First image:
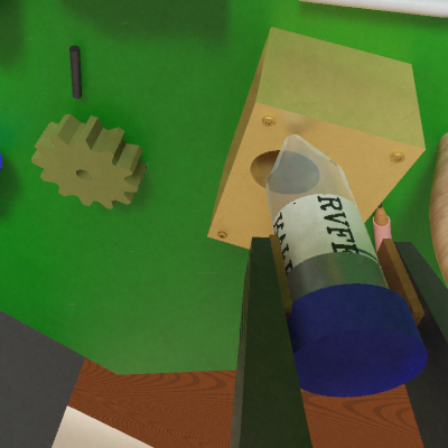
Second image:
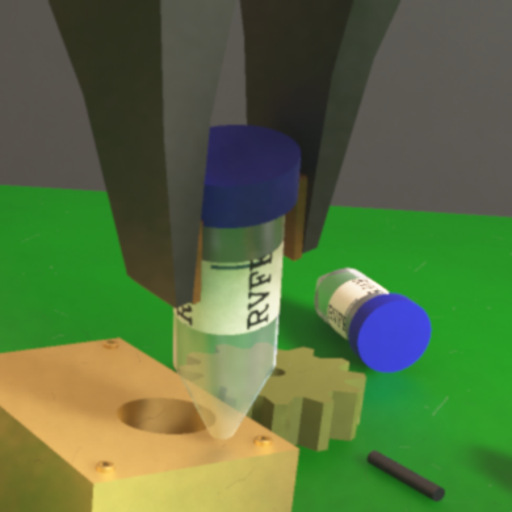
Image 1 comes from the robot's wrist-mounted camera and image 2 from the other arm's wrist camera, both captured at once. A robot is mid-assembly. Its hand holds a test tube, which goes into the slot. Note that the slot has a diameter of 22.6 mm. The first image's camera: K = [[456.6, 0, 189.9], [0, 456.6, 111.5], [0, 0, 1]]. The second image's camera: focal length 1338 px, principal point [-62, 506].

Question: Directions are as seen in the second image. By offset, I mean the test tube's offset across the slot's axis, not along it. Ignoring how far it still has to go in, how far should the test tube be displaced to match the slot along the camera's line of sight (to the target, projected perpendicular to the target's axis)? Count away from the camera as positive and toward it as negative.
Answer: +14 mm

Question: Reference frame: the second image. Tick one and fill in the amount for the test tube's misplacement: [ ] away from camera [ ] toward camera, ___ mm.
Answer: Toward camera, 14 mm

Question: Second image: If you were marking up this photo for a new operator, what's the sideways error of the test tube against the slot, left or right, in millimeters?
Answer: Right, 12 mm

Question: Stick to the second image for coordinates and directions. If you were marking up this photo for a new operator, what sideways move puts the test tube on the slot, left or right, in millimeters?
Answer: Left, 12 mm

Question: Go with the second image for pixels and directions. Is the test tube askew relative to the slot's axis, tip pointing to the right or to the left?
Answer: right

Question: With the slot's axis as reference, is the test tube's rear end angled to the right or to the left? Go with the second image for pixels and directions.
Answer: left

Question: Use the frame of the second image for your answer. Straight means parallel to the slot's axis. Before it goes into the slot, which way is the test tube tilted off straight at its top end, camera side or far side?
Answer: Camera side

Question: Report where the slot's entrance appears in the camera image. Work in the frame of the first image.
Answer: [284, 173]

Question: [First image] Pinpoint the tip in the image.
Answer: [293, 141]

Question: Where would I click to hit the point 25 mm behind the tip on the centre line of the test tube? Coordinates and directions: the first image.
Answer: [310, 203]

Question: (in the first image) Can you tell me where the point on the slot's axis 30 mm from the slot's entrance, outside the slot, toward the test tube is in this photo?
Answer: [274, 255]

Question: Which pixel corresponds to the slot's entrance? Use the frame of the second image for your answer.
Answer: [165, 415]

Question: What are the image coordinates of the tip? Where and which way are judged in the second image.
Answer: [221, 431]

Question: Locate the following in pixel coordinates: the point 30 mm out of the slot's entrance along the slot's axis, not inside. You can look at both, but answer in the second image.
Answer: [176, 287]

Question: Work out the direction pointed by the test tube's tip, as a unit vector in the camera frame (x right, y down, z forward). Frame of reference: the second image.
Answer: [0.11, 0.76, 0.64]

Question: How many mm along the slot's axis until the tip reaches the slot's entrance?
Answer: 3 mm

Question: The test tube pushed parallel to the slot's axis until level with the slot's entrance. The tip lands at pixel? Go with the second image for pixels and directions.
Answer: [220, 443]

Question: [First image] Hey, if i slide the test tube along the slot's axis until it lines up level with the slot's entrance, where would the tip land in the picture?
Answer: [293, 135]
